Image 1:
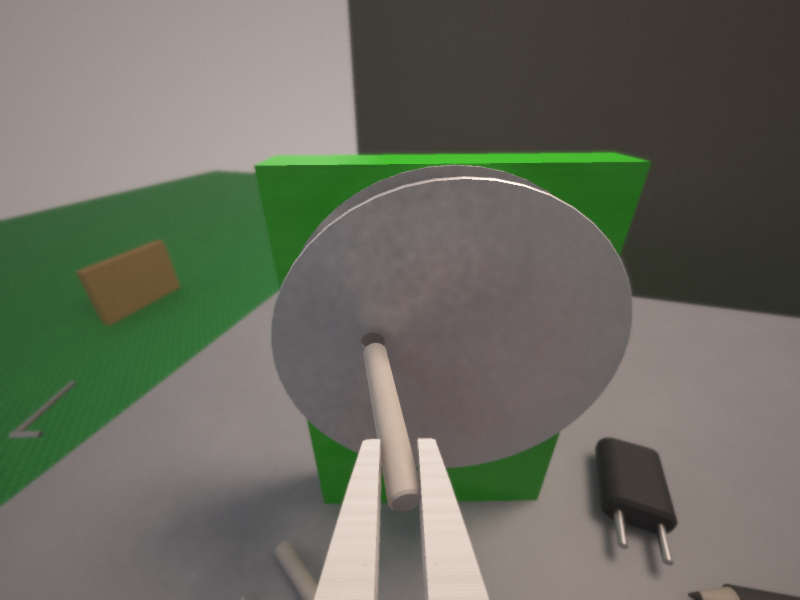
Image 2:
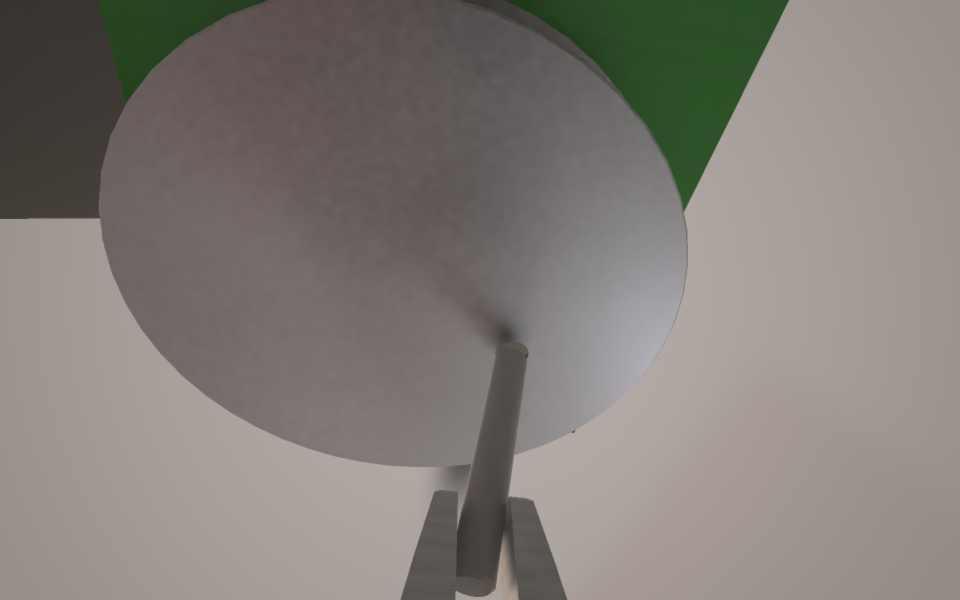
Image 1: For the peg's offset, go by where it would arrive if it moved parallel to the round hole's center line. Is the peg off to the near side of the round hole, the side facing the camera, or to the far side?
far
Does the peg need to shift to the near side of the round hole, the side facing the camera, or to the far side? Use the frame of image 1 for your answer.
near
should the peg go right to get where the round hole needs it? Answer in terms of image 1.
no
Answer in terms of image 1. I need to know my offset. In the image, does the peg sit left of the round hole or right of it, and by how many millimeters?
Right of it, 0.7 mm
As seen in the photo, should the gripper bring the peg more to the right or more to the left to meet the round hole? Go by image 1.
It should bring it more to the left.
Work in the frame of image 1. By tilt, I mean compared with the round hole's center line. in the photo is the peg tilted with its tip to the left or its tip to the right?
left
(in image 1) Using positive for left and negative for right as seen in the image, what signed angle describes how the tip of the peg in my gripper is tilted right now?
10.3°
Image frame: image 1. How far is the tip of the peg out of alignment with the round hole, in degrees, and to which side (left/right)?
10.3 degrees, left
